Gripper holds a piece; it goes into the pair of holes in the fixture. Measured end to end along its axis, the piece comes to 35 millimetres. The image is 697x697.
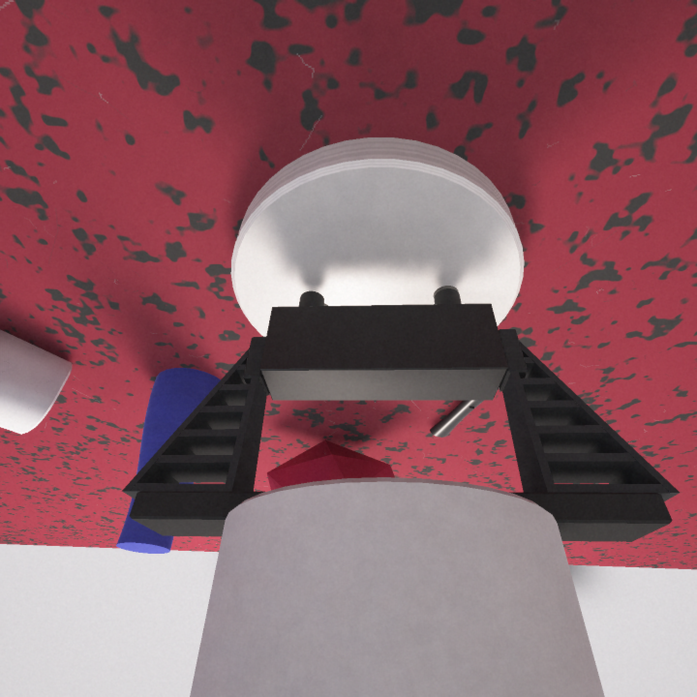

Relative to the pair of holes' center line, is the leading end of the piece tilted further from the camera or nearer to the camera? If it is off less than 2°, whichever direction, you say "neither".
neither

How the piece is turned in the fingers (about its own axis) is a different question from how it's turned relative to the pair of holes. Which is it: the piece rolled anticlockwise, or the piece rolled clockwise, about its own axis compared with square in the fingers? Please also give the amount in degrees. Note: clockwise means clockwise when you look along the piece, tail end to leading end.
clockwise, 1.8°

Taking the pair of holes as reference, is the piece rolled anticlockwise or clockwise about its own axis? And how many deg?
clockwise, 9.1°

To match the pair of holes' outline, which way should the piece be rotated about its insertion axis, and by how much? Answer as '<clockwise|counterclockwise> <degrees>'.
counterclockwise 9.1

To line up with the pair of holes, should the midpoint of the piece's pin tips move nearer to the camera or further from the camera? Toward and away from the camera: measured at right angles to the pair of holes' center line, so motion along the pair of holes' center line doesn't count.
further

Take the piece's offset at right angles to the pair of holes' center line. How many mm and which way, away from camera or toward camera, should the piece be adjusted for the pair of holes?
6 mm away from the camera.
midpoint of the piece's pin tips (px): [378, 297]
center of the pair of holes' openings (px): [380, 302]
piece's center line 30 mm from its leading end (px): [380, 371]
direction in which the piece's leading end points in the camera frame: [0.03, -0.79, 0.61]
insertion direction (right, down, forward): [0.03, -0.79, 0.62]
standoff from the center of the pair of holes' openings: 4 mm
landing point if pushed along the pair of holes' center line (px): [378, 290]
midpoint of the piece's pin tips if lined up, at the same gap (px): [381, 310]
